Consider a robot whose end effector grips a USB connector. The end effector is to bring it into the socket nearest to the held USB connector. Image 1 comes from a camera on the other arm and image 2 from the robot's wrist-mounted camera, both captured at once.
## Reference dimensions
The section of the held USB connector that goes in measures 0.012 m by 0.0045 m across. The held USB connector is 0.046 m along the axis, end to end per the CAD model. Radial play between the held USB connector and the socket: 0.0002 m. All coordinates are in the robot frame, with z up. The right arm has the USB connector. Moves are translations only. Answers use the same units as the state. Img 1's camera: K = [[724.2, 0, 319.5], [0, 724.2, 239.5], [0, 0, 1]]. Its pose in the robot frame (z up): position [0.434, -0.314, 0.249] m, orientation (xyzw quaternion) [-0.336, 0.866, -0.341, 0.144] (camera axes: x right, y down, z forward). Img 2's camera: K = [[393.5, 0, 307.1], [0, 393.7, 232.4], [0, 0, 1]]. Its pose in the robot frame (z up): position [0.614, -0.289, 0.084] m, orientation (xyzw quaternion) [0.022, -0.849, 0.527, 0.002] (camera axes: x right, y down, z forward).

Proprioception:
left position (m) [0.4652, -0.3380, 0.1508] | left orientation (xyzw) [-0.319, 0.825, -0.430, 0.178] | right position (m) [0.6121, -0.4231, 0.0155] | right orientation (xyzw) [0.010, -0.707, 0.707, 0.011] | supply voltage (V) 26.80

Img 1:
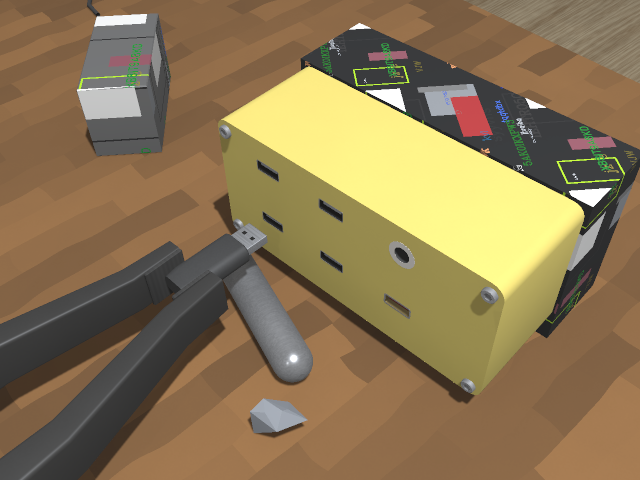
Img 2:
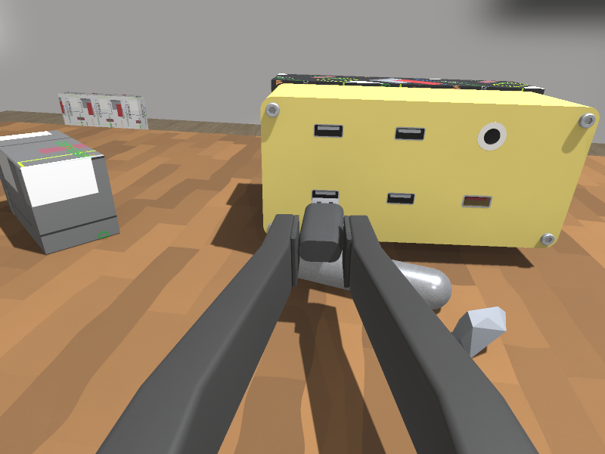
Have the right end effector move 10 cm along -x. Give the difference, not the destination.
[-0.1000, 0.0000, 0.0000]
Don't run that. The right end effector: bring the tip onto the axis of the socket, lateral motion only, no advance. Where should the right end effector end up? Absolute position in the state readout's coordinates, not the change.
[0.6122, -0.4231, 0.0155]
